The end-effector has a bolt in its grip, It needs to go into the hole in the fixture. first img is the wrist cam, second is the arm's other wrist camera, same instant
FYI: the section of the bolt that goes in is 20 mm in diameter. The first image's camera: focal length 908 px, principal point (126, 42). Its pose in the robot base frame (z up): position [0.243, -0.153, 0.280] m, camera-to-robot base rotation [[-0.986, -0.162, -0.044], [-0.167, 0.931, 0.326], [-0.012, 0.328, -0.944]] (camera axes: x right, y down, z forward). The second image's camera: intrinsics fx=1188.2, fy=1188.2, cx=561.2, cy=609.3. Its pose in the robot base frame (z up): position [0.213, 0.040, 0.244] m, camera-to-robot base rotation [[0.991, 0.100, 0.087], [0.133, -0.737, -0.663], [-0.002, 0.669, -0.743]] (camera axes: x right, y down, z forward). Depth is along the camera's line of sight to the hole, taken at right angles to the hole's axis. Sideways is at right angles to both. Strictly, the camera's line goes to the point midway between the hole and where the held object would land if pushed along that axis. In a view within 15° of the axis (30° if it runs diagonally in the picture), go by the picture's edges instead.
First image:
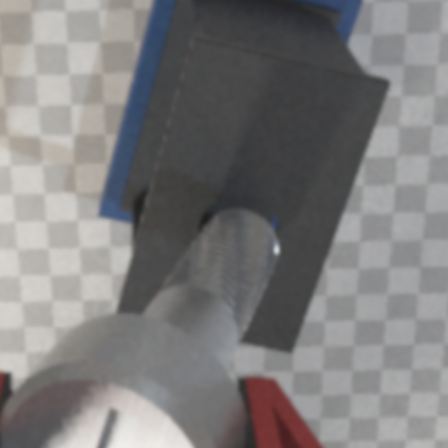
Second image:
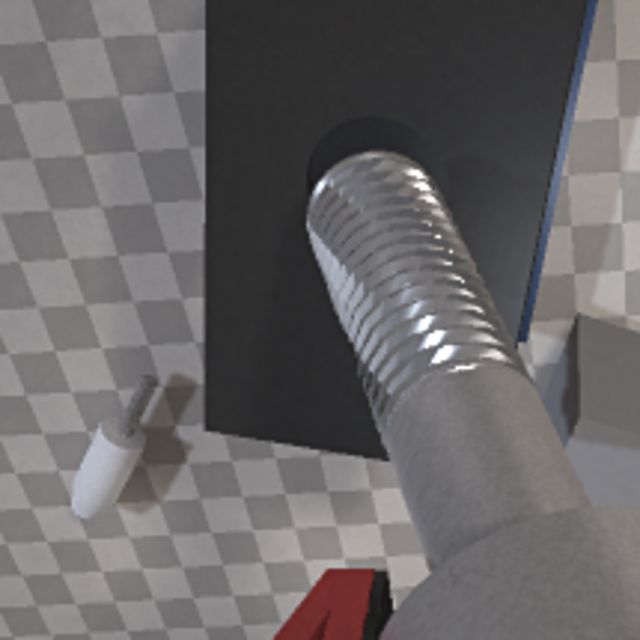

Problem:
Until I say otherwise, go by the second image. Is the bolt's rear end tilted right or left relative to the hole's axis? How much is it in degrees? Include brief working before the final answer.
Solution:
Tip at (373, 211)
50 mm back along its center line: (468, 436)
If it were straight, that would be at (320, 397)
The difference has a component of 154.2 px right
At about 8.73 px/mm, that's 154.2 / 8.73 = 17.7 mm
Its rear end leans asin(17.7 / 50) = 21° that way, so its tip points left
Answer: right, 21°

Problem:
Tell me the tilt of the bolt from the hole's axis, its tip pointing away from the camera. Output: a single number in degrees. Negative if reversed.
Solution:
-1
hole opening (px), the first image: (238, 231)
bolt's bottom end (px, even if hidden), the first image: (240, 243)
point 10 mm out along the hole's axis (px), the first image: (242, 252)
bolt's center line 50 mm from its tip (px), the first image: (189, 333)
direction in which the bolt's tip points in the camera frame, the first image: [0.33, -0.16, 0.93]
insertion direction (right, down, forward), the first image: [0.01, -0.33, 0.94]
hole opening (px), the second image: (378, 188)
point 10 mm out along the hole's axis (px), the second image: (370, 217)
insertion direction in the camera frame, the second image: [0.00, -0.67, 0.74]
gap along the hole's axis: 6.9 mm
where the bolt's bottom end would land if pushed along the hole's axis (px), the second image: (379, 191)
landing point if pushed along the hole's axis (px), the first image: (237, 229)

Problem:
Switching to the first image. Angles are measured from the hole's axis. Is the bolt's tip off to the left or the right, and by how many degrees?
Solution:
The right, 16°

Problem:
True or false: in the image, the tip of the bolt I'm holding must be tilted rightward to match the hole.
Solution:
False
